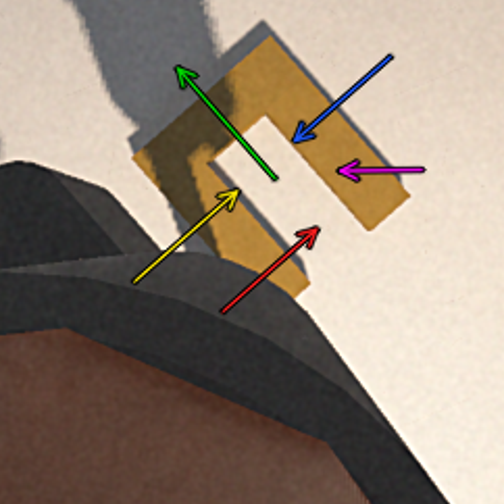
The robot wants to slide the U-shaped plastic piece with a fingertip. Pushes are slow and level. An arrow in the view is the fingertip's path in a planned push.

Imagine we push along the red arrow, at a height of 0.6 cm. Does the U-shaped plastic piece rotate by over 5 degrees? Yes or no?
Yes
